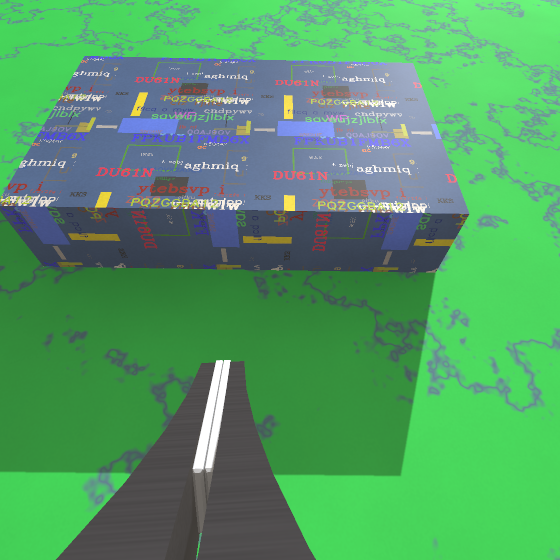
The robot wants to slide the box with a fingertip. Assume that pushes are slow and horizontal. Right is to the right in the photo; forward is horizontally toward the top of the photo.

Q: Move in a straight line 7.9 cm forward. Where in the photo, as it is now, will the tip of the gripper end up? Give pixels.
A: (242, 174)

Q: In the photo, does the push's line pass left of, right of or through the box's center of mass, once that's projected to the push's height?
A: Through it

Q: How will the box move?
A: It slides along with almost no turn.
